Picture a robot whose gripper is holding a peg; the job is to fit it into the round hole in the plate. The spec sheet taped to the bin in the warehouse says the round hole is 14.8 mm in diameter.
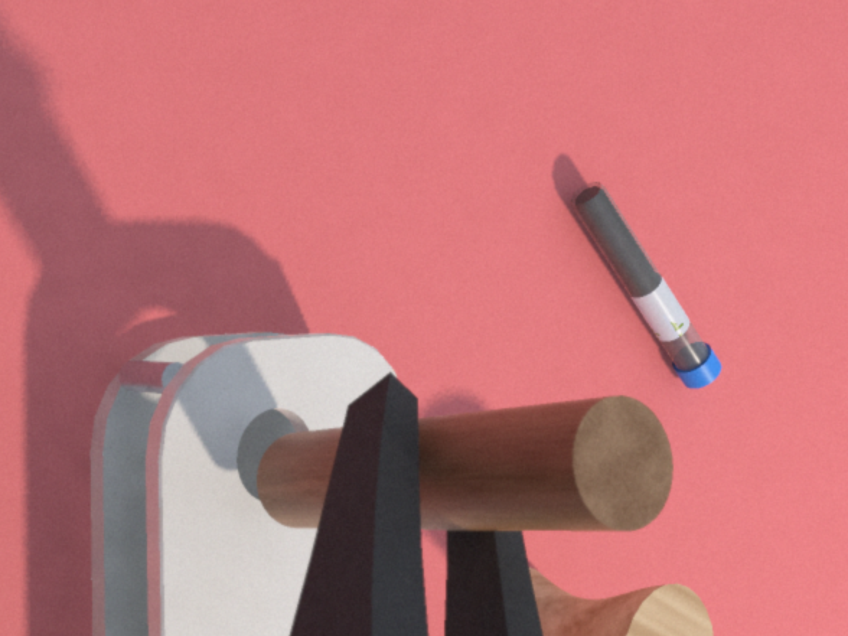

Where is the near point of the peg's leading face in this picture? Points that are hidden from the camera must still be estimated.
[257, 474]
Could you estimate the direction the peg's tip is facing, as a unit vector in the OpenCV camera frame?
[-0.55, 0.22, 0.80]
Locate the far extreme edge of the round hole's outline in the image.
[312, 460]
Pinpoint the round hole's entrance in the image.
[275, 455]
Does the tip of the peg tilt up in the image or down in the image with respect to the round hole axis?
down
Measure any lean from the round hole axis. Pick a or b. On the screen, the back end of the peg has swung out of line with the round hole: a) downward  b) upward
b
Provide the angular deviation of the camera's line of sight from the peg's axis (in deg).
28 degrees
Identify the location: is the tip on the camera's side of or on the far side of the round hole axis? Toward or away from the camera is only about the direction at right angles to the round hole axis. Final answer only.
camera's side
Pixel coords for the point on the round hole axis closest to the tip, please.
[307, 459]
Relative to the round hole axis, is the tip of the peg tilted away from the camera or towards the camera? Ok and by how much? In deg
away, 9 degrees
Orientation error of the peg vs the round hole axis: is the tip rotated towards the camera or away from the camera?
away
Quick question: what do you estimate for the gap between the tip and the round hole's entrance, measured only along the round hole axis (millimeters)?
8 mm
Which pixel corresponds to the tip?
[298, 479]
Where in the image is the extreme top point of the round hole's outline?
[283, 408]
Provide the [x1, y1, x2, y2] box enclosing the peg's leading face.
[256, 432, 339, 528]
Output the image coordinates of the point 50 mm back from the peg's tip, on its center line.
[490, 469]
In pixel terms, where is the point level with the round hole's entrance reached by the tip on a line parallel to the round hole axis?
[267, 474]
